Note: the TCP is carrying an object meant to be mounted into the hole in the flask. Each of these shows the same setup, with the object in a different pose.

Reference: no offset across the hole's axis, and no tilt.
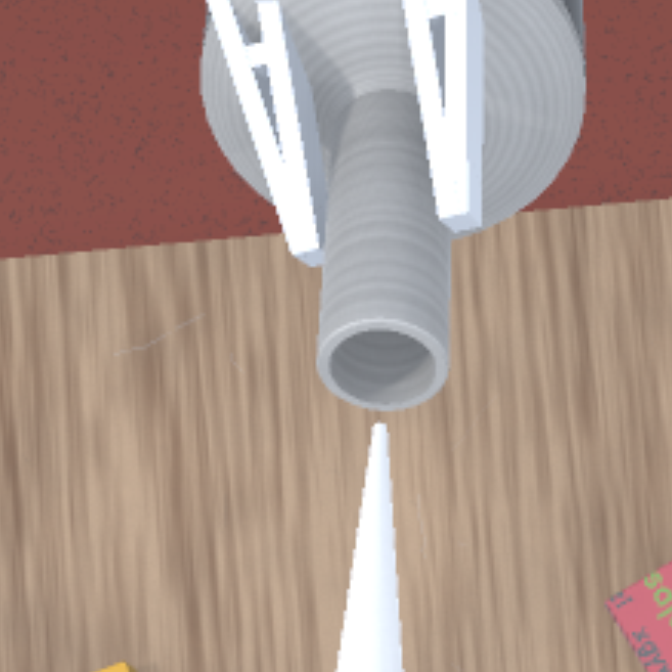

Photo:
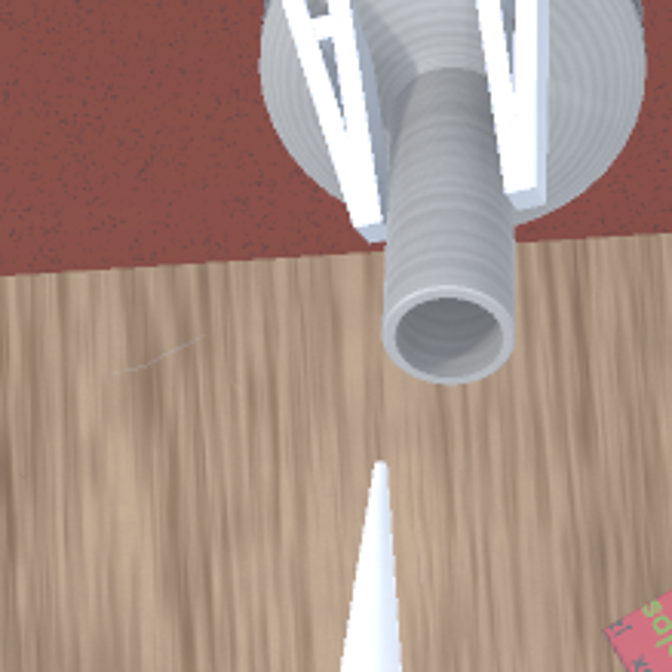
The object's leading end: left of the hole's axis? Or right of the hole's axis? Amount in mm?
left, 8.9 mm
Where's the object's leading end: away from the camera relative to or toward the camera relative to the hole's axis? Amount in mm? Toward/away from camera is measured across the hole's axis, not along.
away, 13.2 mm
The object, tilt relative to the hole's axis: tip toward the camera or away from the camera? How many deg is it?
away, 4°
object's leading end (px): (380, 466)
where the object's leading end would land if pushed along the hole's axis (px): (383, 404)
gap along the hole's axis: 11.7 mm

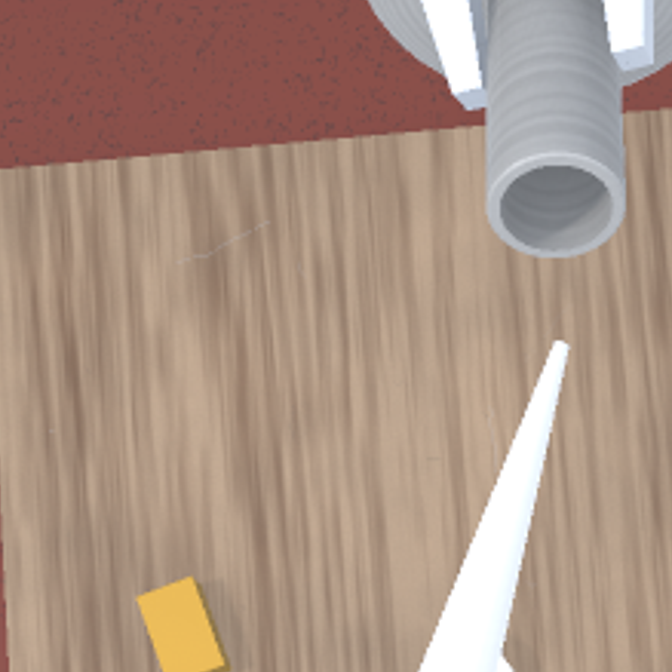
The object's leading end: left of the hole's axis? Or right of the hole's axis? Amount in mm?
right, 0.3 mm
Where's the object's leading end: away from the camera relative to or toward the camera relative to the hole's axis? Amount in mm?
toward, 6.3 mm
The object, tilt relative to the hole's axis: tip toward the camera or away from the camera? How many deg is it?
toward, 17°
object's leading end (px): (561, 345)
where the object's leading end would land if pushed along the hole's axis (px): (557, 171)
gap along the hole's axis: 28.9 mm

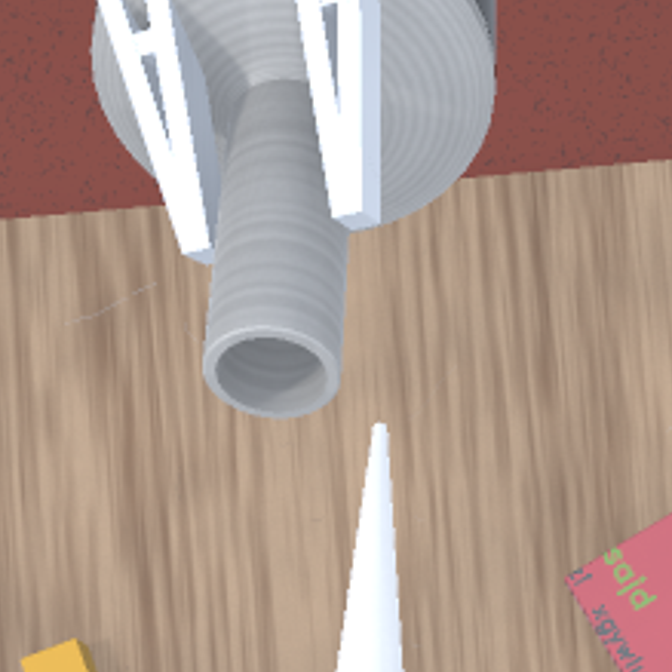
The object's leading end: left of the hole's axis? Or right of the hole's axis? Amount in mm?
right, 14.9 mm
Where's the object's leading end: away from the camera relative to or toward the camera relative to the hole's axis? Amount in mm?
away, 4.6 mm
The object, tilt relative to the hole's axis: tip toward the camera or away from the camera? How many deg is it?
away, 2°
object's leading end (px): (380, 427)
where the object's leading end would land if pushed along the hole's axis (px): (381, 407)
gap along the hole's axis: 3.4 mm

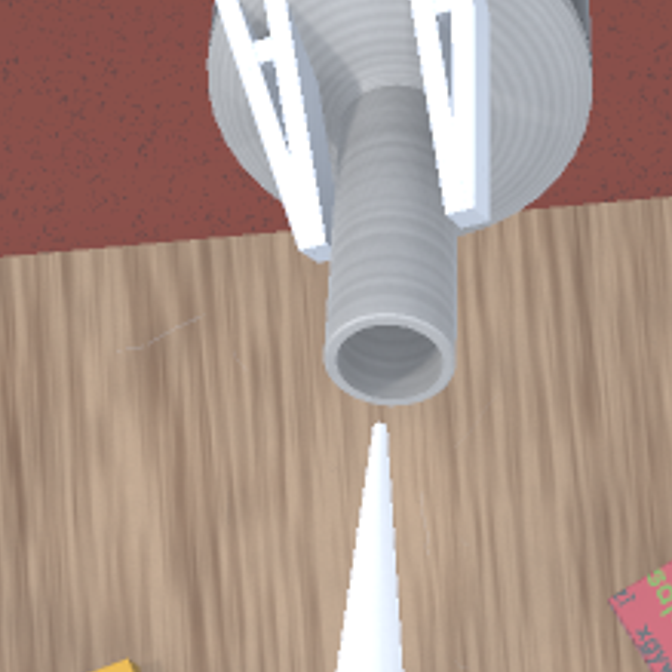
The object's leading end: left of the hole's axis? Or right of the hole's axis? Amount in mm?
left, 0.9 mm
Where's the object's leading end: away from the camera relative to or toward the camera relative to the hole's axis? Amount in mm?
away, 0.1 mm
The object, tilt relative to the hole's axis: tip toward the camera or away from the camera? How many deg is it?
0°
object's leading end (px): (380, 427)
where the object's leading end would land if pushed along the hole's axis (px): (383, 363)
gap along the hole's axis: 11.5 mm

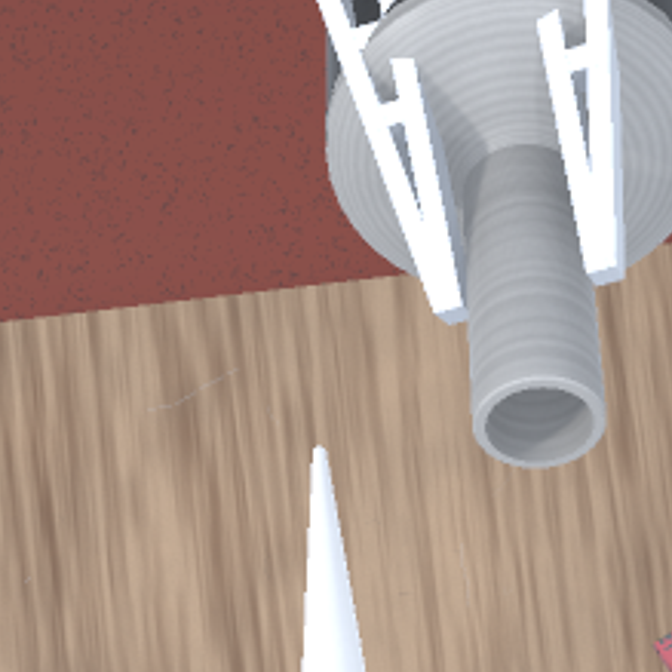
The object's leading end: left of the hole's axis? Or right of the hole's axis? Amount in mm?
left, 30.2 mm
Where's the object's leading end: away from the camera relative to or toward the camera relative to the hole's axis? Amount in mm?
away, 4.1 mm
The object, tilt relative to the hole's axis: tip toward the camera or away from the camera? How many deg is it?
away, 2°
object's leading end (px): (319, 451)
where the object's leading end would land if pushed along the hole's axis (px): (319, 450)
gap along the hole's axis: 0.2 mm
